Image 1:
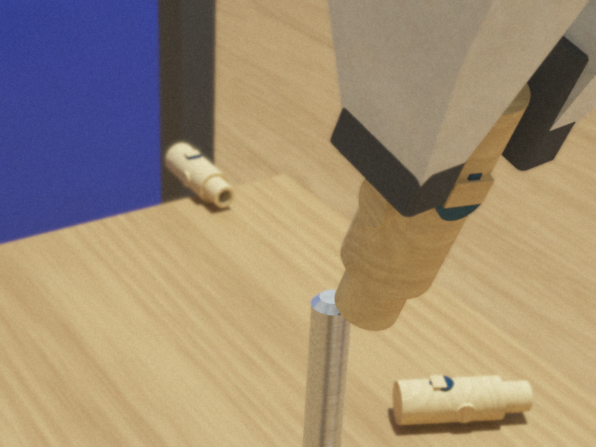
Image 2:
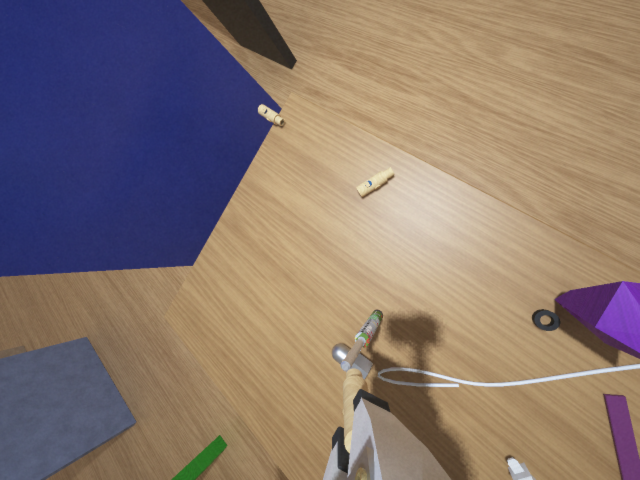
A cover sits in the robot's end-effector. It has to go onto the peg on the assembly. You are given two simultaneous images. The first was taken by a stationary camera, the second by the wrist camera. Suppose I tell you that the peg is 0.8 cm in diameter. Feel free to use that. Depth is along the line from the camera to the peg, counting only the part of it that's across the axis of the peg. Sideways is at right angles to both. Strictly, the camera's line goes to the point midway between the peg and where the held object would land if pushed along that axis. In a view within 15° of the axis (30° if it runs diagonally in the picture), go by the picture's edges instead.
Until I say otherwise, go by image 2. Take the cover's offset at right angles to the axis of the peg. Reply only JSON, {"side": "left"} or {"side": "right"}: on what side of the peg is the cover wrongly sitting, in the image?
{"side": "right"}
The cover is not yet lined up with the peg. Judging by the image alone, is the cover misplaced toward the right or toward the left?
Toward the right
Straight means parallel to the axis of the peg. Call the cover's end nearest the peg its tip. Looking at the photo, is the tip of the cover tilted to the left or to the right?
To the left.
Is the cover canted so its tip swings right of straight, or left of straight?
Left
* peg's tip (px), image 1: x=332, y=296
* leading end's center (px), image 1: x=365, y=306
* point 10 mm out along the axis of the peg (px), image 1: x=335, y=251
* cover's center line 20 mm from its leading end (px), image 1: x=402, y=230
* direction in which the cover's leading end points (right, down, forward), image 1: [-0.28, 0.70, 0.66]
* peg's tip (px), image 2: x=344, y=367
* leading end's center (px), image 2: x=354, y=375
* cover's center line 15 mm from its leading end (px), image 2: x=355, y=390
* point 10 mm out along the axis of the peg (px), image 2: x=341, y=373
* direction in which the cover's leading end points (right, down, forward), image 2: [0.07, -0.09, 0.99]
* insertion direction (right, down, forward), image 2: [0.38, 0.05, 0.92]
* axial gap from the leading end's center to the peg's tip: 2.3 mm
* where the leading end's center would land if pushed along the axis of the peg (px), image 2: x=354, y=374
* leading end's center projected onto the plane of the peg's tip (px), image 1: x=364, y=316
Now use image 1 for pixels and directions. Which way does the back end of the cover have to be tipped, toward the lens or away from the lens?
Away from the lens
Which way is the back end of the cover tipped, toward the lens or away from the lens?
Toward the lens
